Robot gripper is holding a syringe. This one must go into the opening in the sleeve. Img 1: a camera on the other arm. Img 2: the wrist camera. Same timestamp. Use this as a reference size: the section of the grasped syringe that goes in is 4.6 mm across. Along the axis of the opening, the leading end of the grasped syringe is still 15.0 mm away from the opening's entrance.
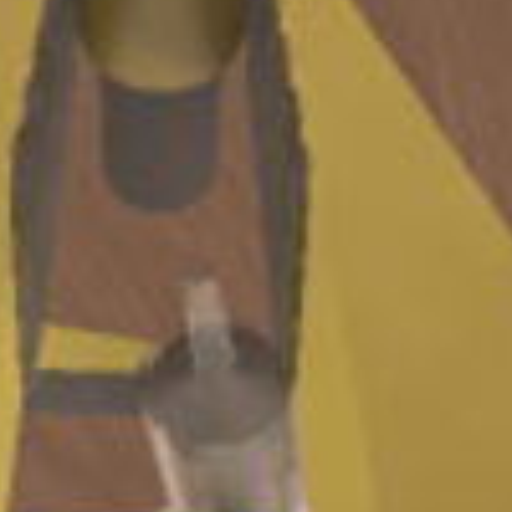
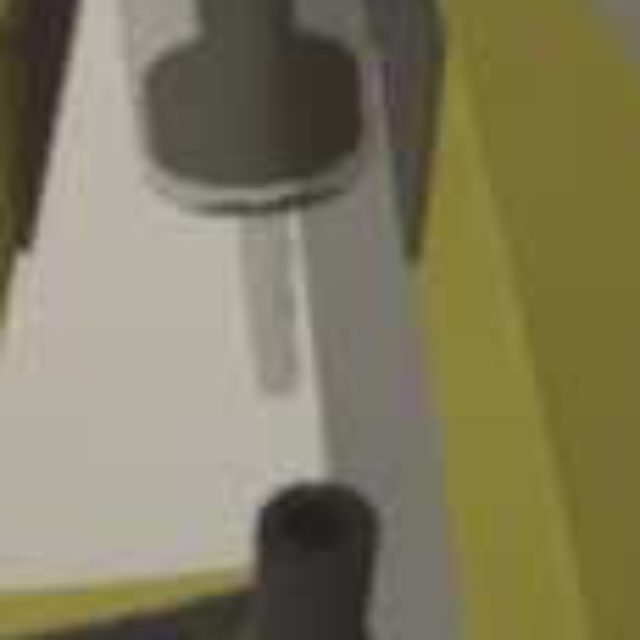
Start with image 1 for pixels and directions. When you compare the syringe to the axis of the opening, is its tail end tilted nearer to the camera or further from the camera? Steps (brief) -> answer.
Tip at (198, 270)
50 mm back along its center line: (232, 463)
If it were straight, that would be at (187, 434)
The difference has a component of 28.8 px nearer to the camera
At about 6.57 px/mm, that's 28.8 / 6.57 = 4.4 mm
Its tail end leans asin(4.4 / 50) = 5° that way, so its tip points further from the camera
Answer: nearer
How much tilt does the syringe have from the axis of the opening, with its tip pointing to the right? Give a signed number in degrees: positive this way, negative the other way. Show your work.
Tip at (198, 270)
50 mm back along its center line: (232, 463)
If it were straight, that would be at (187, 434)
The difference has a component of 45.3 px to the right
At about 7.29 px/mm, that's 45.3 / 7.29 = 6.2 mm
Its tail end leans asin(6.2 / 50) = 7° that way, so its tip points to the left
Answer: -7
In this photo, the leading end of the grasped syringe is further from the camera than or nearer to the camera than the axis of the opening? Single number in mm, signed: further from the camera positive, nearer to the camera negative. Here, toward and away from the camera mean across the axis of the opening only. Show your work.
Image 1: tip at (198, 270), opening at (159, 163)
Image 2: tip at (277, 385), opening at (317, 524)
Let g be the gap along the axis, d the offset away from image 1's camera, and s the offset to the right in image 1
s ≈ 4.3 mm
In image 1 it looks 11.6 mm out along the axis: 0.54 g - 0.84 d + 0.03 s = 11.6
In image 2 it looks 12.6 mm out along the axis: 0.64 g + 0.09 d + 0.76 s = 12.6
Solving: g = 15.1 mm, d = -3.9 mm
Answer: -3.9
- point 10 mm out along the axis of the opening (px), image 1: (159, 214)
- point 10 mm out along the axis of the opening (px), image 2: (322, 455)
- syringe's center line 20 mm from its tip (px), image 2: (261, 199)
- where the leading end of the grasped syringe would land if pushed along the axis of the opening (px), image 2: (272, 492)
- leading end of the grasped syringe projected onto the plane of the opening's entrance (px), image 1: (202, 198)
